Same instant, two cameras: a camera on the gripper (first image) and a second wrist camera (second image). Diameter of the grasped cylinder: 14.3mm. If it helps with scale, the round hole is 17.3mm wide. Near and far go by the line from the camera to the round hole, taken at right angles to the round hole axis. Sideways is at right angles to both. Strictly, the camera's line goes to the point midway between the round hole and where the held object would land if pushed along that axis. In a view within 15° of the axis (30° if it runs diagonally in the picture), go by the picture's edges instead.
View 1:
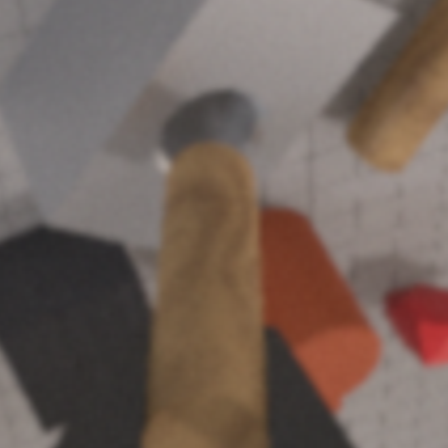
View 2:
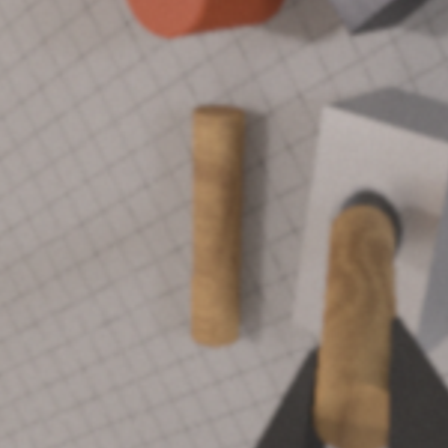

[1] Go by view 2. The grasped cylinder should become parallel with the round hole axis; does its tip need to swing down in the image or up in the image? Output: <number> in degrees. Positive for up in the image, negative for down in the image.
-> -22
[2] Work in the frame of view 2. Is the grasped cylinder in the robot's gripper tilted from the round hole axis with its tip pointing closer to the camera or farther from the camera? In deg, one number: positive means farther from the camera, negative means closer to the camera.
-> 20
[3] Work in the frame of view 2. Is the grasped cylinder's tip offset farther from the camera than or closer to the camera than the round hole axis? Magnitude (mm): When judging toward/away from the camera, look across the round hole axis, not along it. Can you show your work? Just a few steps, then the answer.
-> View 2: tip at (361, 235), round hole at (367, 227)
View 1: tip at (210, 184), round hole at (211, 135)
Let g be the gap along the axis, d the offset away from view 2's camera, and s the offset downward in view 2
s ≈ 0.9 mm
In view 2 it looks 1.9 mm out along the axis: 0.53 g + 0.85 d = 1.9
In view 1 it looks 6.4 mm out along the axis: 0.74 g + 0.17 d - 0.65 s = 6.4
Solving: g = 10.4 mm, d = -4.3 mm
So: Closer, 4.3 mm
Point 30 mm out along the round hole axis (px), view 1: (285, 265)
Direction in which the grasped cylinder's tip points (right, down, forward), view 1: [0.01, -0.49, 0.87]
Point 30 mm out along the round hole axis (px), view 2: (299, 263)
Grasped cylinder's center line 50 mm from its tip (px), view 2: (359, 357)
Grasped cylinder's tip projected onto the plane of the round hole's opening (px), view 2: (382, 223)
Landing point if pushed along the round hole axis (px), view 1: (186, 140)
